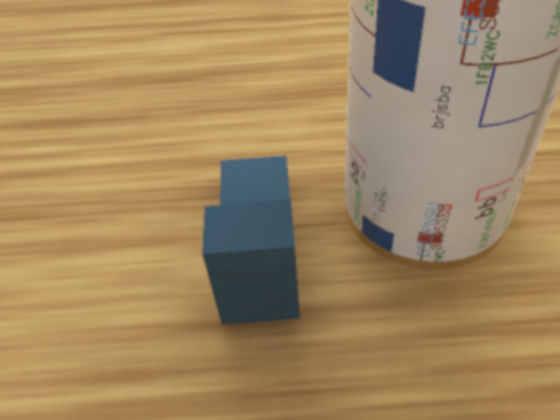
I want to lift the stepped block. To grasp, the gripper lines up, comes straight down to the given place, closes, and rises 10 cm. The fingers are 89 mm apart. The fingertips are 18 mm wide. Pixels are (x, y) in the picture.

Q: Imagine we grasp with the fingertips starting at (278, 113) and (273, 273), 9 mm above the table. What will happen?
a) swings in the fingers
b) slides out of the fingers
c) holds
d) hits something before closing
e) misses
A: d
